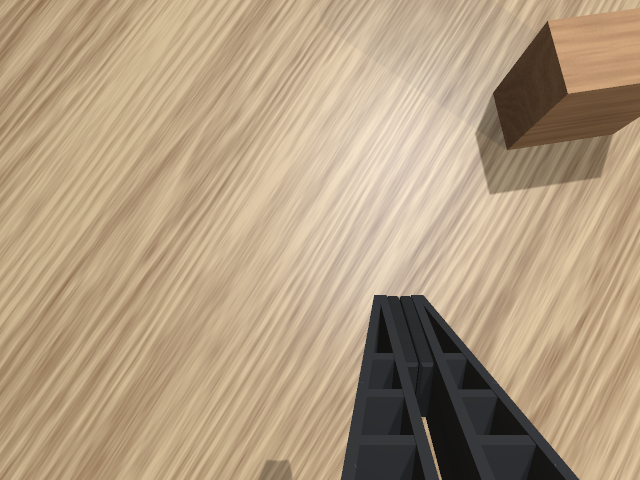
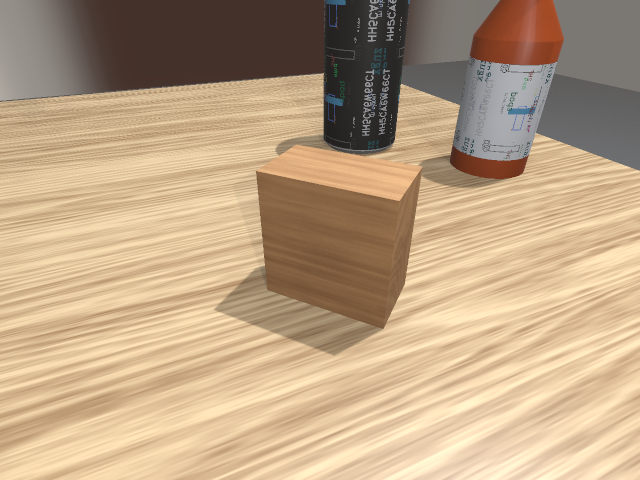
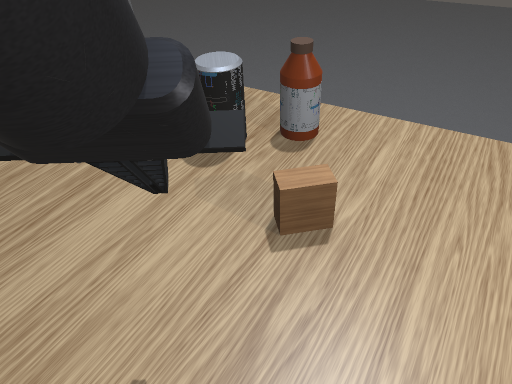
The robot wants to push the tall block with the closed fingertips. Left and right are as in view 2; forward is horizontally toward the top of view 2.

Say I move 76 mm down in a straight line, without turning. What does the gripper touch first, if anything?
Nothing
